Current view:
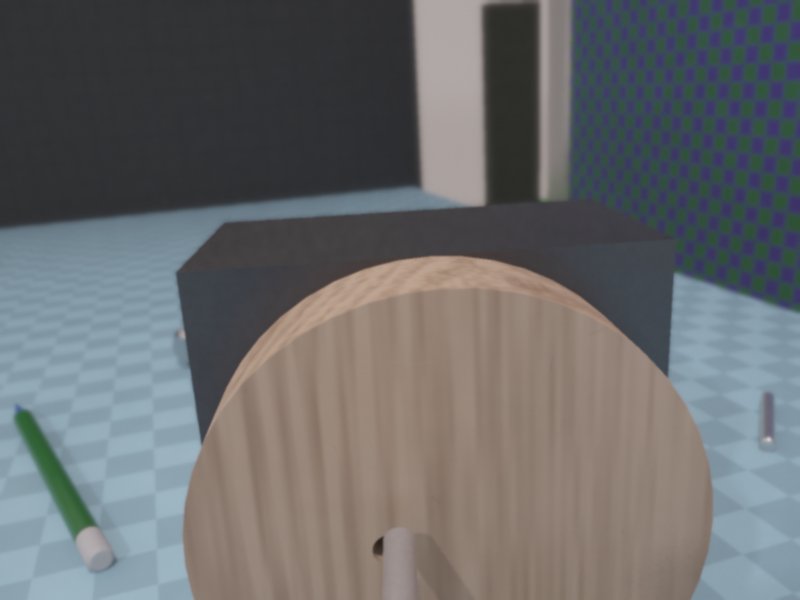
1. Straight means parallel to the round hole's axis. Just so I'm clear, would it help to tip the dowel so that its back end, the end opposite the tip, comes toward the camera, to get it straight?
Yes

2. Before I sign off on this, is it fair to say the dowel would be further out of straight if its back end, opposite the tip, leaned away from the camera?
Yes

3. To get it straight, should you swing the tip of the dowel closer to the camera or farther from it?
farther

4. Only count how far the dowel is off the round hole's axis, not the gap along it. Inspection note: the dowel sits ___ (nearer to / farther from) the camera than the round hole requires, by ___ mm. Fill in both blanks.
Nearer to, 5.0 mm

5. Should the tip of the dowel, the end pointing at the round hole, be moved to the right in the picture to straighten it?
No

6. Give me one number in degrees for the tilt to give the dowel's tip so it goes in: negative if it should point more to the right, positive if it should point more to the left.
+4°

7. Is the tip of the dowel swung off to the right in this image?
Yes.

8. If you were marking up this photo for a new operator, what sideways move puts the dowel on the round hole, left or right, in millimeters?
Left, 1.7 mm

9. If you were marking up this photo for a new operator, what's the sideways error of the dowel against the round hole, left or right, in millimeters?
Right, 1.7 mm

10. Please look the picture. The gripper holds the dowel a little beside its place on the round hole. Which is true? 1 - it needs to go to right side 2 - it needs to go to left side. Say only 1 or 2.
2
